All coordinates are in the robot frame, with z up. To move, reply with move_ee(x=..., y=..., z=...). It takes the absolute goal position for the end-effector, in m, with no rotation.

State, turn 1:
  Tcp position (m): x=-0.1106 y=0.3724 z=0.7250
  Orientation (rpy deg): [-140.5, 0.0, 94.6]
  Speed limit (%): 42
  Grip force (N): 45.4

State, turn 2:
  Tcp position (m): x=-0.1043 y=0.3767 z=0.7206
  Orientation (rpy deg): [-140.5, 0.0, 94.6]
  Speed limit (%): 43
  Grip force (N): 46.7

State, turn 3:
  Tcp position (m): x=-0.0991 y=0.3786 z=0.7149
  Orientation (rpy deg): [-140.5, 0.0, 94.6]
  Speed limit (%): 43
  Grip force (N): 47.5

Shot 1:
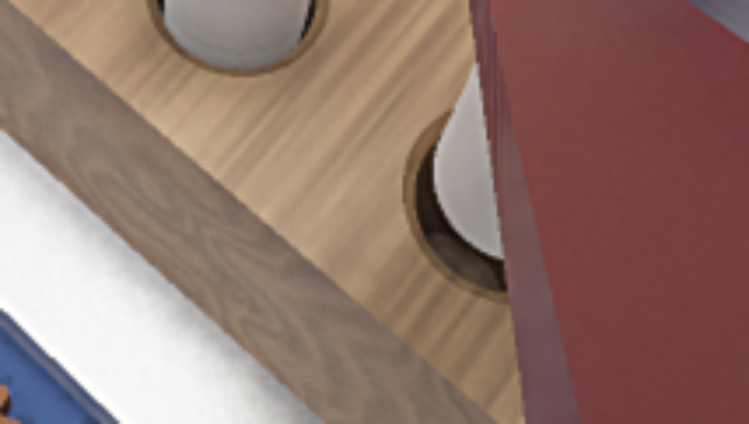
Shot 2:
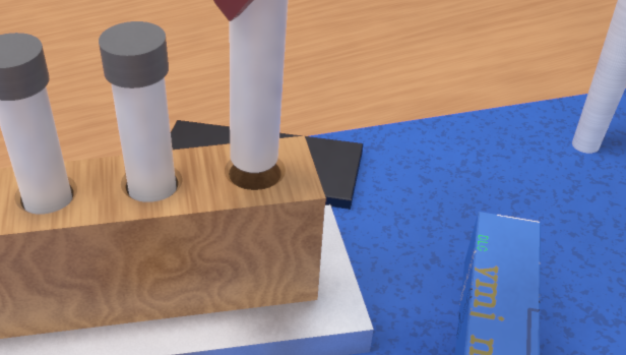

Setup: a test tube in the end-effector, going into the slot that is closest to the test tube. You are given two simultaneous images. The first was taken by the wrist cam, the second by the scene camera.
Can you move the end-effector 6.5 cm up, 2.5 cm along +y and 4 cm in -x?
move_ee(x=-0.1391, y=0.4036, z=0.7799)
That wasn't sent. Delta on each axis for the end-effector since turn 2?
x=0.0052 y=0.0019 z=-0.0057
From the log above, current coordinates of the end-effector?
x=-0.0991 y=0.3786 z=0.7149
